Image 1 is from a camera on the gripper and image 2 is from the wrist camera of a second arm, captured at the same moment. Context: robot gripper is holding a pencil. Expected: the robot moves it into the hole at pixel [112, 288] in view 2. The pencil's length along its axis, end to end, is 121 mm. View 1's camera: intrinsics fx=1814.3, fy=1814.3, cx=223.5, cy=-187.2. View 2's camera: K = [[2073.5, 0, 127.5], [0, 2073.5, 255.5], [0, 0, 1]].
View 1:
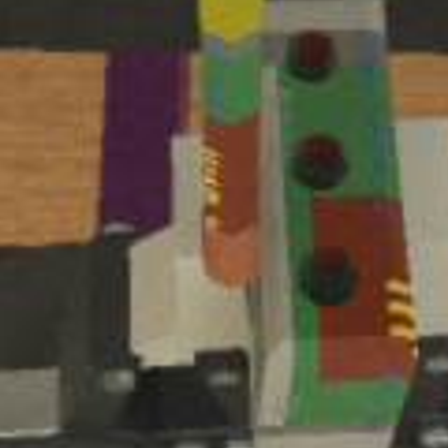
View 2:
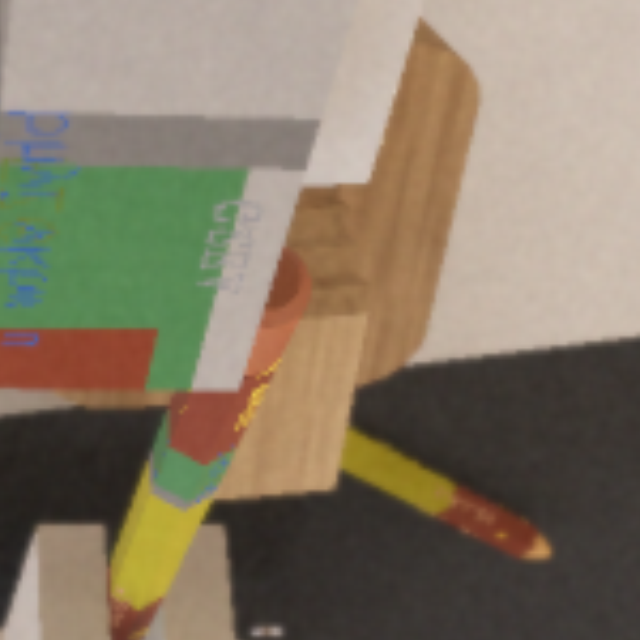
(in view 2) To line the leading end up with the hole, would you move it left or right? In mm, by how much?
left, 10.7 mm
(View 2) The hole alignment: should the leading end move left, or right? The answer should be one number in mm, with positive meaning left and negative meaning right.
10.7
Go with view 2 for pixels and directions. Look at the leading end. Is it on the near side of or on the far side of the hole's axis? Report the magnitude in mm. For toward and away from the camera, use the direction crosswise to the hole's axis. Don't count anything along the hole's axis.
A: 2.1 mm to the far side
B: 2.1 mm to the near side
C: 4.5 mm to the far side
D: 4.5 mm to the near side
C
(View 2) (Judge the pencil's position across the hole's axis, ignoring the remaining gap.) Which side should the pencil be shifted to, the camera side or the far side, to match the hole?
The camera side, 4.5 mm.
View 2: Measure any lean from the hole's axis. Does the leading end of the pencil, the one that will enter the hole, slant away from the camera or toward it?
toward
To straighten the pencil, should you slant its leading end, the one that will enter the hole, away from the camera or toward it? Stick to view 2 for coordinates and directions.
away
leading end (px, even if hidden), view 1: (231, 265)
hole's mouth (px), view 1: (327, 275)
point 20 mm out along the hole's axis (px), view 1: (338, 213)
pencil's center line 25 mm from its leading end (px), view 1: (231, 147)
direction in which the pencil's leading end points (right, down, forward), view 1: [0.01, 0.70, 0.71]
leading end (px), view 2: (266, 278)
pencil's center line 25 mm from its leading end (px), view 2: (217, 392)
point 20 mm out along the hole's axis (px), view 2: (87, 423)
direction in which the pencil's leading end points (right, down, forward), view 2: [0.10, -0.40, -0.91]
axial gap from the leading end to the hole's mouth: 0.6 mm
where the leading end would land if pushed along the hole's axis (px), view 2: (268, 273)
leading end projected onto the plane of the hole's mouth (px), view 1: (231, 267)
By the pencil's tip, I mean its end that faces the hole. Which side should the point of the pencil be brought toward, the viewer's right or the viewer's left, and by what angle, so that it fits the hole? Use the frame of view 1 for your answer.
The viewer's left, 2°
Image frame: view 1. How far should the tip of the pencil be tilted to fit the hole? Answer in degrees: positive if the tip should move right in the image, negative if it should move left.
-2°
